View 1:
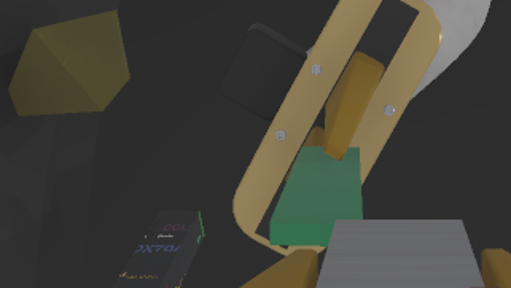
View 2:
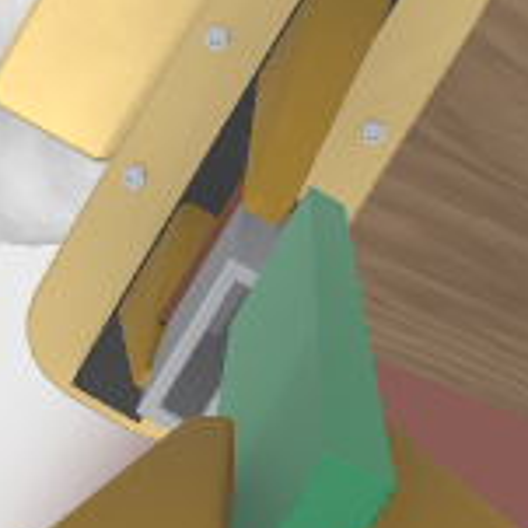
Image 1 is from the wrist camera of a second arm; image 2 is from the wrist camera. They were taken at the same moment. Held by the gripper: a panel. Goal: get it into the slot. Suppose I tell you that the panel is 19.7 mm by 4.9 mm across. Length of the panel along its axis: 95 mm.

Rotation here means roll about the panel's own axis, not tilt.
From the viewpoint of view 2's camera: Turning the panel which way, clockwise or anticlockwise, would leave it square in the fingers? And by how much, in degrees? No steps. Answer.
Anticlockwise, 27.7°

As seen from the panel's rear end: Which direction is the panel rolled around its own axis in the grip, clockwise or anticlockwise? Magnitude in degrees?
Clockwise, 27.7°

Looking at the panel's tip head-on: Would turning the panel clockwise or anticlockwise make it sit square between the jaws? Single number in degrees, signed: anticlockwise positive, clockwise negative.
-27.7

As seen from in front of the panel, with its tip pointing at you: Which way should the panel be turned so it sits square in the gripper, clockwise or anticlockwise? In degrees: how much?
Clockwise, 27.7°
